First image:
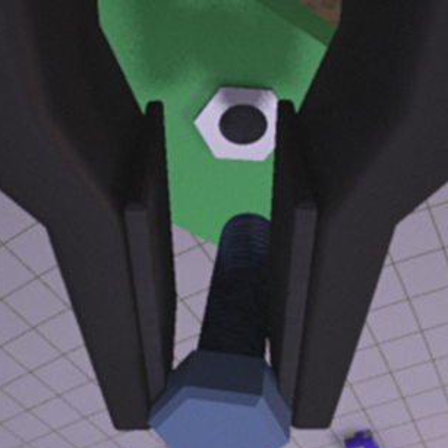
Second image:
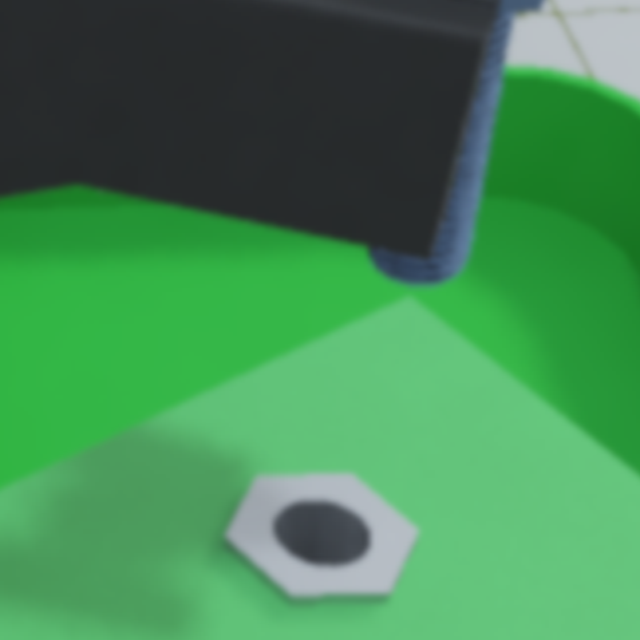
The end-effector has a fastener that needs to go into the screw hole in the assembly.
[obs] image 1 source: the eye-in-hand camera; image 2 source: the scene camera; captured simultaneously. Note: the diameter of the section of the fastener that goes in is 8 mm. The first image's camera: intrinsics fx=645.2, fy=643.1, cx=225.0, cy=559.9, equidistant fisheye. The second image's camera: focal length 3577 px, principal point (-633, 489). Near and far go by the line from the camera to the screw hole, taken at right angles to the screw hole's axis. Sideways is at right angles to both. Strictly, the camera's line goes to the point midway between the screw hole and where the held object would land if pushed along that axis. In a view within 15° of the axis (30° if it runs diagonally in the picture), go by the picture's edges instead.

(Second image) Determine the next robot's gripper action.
Tilt the fastener's back end 3° to the right and 7° away from the viewer, pivoting on its tip. Shift the fastener 0.0020 m to the left. Then slide it straight in.

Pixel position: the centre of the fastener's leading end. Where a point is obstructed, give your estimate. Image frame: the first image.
(250, 234)

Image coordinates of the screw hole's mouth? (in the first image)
(243, 124)

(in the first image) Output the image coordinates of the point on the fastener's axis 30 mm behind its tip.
(225, 388)

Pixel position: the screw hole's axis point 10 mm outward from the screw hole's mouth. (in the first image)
(244, 150)

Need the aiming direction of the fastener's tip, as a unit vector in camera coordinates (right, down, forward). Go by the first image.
[0.11, -0.88, 0.46]

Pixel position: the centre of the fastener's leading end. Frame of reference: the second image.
(416, 253)

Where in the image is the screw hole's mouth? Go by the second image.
(322, 533)

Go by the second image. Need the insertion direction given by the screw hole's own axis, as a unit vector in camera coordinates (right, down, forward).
[0.01, 0.72, 0.69]

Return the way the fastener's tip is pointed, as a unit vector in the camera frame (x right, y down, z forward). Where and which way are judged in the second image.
[0.09, 0.65, 0.76]

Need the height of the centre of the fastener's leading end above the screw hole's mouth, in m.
0.0320 m

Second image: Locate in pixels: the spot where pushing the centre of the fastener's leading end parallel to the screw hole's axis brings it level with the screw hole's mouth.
(344, 538)

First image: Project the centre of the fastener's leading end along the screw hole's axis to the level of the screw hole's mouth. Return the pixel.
(243, 134)

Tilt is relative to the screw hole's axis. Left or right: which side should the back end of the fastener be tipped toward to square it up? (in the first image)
Right

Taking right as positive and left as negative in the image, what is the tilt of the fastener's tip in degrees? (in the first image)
7°

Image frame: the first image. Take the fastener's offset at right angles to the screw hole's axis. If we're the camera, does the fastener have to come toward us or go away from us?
toward us
